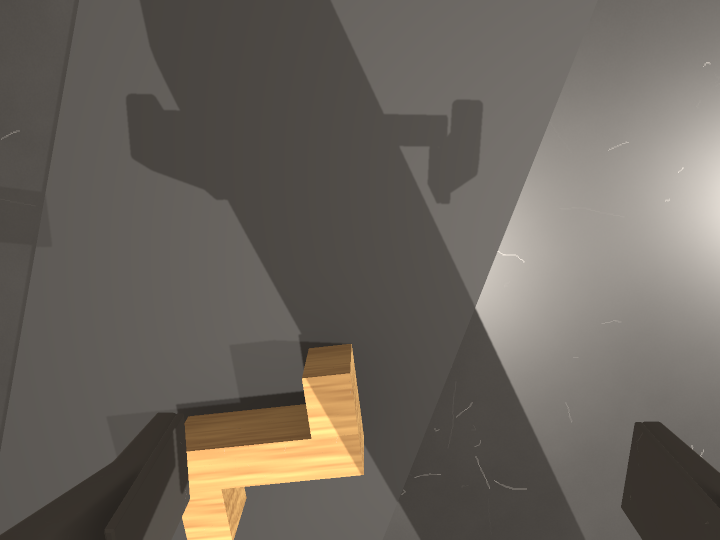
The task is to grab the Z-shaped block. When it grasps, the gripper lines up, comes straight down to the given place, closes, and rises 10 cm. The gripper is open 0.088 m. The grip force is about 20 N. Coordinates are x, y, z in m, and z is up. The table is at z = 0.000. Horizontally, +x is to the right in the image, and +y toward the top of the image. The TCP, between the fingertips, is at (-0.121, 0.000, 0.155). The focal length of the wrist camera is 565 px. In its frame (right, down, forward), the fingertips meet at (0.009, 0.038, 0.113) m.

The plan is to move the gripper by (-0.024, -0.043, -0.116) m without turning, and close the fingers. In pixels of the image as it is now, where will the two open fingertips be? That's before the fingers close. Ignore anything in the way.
(222, 385) and (432, 389)

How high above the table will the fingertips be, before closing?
0.040 m

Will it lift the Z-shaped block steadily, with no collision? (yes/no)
no
